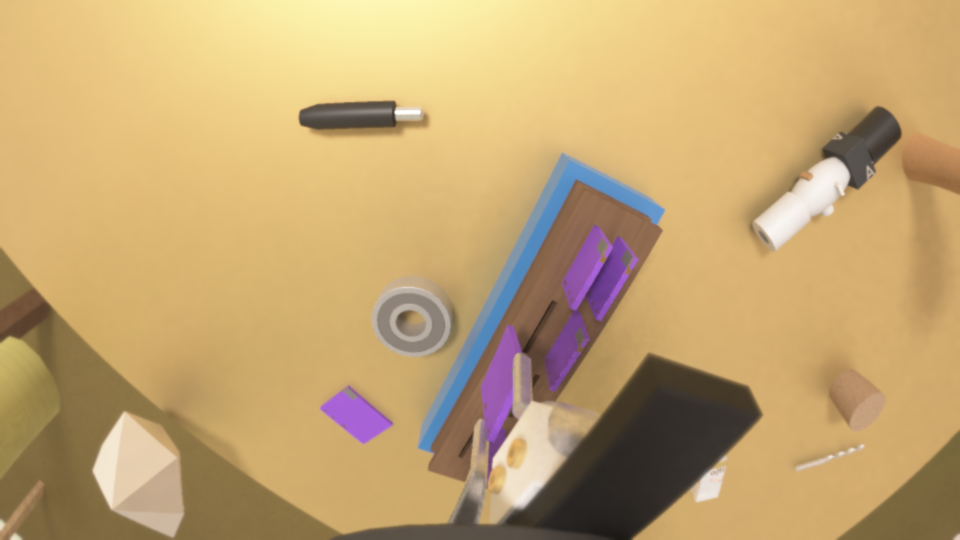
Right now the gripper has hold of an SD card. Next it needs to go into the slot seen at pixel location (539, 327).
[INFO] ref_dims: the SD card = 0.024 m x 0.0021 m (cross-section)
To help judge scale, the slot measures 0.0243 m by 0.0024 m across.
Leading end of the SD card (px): x=496, y=357
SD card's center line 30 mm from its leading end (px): x=506, y=404
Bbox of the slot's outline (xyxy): [521, 300, 557, 353]
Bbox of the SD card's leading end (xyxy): [480, 324, 513, 388]
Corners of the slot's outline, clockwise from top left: x=551, y=300, x=557, y=302, x=527, y=353, x=521, y=351
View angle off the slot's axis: 30.9°
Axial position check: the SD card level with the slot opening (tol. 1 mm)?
No
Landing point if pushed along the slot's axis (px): x=495, y=324
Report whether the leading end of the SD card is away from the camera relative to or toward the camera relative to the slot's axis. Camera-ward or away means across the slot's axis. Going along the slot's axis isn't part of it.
Toward
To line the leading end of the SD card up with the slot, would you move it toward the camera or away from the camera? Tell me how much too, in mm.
Away, 3 mm
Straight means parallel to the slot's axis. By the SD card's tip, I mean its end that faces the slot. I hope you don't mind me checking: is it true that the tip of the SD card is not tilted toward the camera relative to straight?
Yes
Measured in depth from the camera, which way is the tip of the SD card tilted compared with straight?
Away from the camera
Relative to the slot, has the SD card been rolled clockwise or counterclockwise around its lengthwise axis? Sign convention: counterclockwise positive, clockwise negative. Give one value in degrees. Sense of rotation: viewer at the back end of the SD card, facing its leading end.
3.3
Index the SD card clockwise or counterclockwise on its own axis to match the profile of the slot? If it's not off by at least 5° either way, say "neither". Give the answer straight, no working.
neither
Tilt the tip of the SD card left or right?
Right
